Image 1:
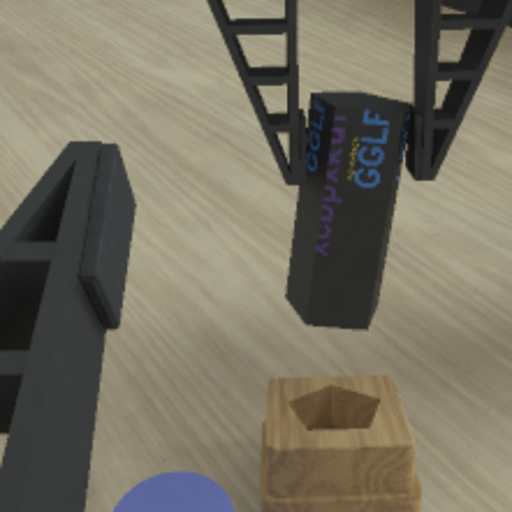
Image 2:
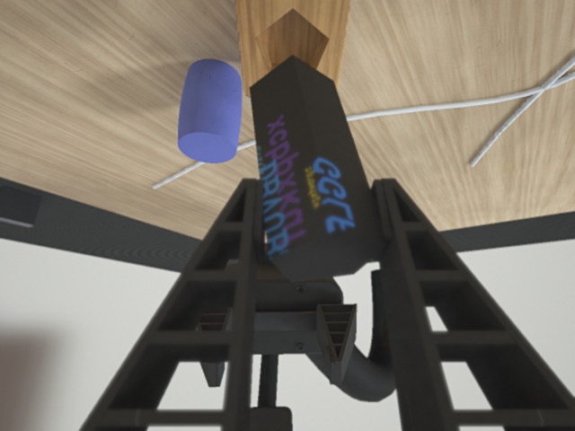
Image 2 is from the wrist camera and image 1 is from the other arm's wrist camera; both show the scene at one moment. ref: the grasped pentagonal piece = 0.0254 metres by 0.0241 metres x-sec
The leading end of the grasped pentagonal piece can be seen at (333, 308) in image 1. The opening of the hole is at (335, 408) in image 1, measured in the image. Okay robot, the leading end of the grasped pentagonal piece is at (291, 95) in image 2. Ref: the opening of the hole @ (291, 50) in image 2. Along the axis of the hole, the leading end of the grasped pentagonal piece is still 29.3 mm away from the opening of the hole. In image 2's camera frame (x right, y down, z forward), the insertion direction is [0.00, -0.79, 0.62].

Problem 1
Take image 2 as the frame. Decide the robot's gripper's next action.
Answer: Tilt the grasped pentagonal piece's tail end 7 degrees left and 6 degrees to the near side, pivoting on its tip. Then push it straight in.
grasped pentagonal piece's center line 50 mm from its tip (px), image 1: (360, 124)
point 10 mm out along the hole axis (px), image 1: (334, 375)
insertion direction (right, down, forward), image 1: [0.02, 0.97, 0.26]
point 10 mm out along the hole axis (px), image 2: (292, 64)
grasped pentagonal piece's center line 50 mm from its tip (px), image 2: (322, 237)
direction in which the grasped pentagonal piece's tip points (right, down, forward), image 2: [-0.13, -0.84, 0.53]
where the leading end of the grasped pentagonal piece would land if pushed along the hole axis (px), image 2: (290, 50)
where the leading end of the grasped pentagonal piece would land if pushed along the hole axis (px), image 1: (333, 408)
